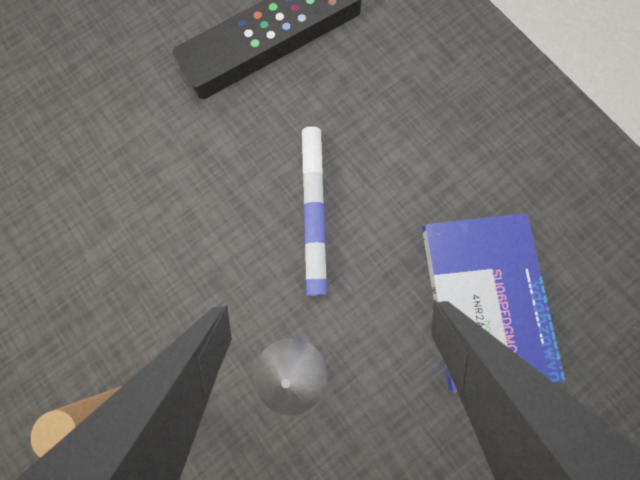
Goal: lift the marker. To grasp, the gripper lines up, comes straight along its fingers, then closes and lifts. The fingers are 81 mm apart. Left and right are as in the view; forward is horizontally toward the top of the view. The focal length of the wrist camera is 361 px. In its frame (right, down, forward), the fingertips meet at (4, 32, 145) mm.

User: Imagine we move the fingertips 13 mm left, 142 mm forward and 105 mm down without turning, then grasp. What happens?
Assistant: The fingers miss it, and close on air.
